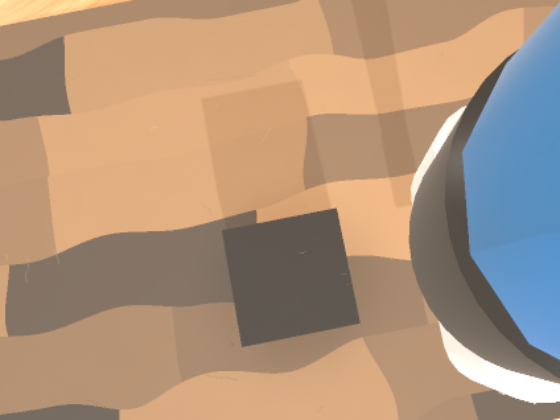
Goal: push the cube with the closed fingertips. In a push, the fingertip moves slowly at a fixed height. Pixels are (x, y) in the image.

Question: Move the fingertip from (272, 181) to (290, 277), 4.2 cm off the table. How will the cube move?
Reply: It slides along with almost no turn.
